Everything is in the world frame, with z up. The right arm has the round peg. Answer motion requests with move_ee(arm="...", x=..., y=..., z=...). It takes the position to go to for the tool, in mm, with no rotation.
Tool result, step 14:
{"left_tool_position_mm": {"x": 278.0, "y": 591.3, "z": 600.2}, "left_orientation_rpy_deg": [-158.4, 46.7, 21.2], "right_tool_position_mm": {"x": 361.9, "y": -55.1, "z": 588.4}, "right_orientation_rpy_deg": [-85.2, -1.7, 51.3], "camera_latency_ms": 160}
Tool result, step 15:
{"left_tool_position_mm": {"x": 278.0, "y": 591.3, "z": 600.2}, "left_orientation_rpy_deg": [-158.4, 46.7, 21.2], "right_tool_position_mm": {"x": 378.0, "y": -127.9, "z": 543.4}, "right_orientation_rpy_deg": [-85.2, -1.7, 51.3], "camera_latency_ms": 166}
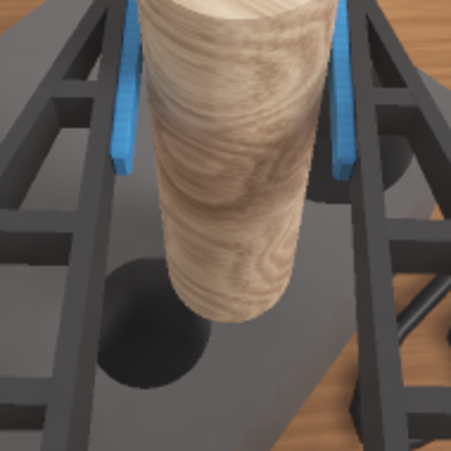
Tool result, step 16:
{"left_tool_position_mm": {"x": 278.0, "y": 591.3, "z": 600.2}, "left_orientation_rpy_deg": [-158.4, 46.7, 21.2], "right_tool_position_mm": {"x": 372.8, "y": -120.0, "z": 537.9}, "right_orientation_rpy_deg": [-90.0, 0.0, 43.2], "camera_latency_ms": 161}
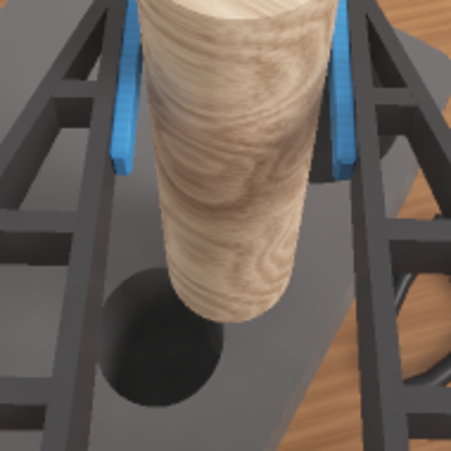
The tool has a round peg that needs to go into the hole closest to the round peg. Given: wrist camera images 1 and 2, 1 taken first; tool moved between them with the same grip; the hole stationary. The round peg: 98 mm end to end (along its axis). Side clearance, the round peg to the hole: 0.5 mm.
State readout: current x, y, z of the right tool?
{"x": 372.8, "y": -120.0, "z": 537.9}
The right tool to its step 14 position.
move_ee(arm="right", x=361.9, y=-55.1, z=588.4)
